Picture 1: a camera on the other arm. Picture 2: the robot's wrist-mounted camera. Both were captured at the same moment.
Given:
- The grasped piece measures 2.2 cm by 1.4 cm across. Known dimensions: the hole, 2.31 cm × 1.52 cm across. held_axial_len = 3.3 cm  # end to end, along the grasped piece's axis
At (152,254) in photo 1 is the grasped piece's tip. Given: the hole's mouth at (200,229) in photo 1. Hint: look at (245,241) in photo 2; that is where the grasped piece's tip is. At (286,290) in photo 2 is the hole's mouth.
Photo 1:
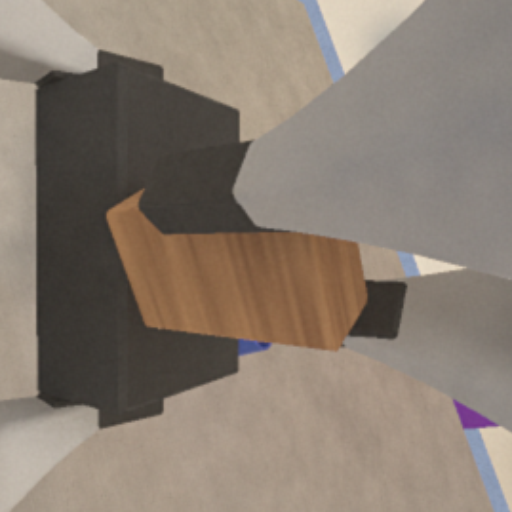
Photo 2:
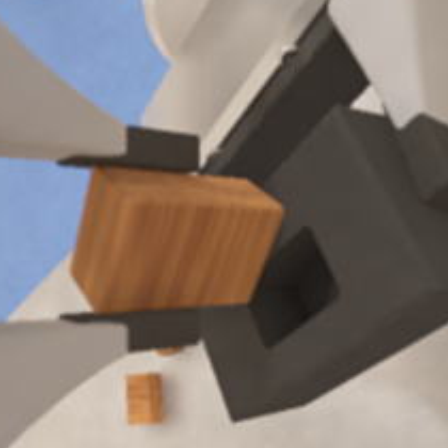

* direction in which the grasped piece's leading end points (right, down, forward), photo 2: [0.81, -0.03, 0.59]
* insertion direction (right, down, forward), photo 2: [0.81, -0.03, 0.59]
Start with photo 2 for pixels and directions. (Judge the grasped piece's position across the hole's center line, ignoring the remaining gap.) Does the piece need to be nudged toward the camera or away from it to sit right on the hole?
Toward it
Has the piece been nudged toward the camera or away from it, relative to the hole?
Away from it
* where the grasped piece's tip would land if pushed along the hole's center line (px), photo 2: (246,241)
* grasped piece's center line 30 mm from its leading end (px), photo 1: (314,256)
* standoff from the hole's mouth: 0.1 mm
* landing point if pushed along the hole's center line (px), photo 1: (151,254)
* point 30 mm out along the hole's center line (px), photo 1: (351,225)
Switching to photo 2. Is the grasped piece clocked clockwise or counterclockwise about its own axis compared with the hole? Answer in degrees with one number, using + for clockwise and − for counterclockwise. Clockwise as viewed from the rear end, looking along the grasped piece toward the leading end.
-27
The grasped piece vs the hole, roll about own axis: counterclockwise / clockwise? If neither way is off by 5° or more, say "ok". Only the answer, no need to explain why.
counterclockwise
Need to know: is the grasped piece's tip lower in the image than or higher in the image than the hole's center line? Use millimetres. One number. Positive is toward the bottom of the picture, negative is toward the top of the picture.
-9.9
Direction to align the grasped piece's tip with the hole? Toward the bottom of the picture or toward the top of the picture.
down
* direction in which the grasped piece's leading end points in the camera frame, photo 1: [-0.77, -0.01, 0.64]
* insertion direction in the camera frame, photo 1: [-0.77, -0.01, 0.64]
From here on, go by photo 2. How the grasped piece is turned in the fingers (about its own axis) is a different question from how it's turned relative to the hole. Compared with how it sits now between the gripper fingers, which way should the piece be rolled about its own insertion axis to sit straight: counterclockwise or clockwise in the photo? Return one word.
counterclockwise
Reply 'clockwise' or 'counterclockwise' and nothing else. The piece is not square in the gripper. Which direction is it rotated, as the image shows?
clockwise
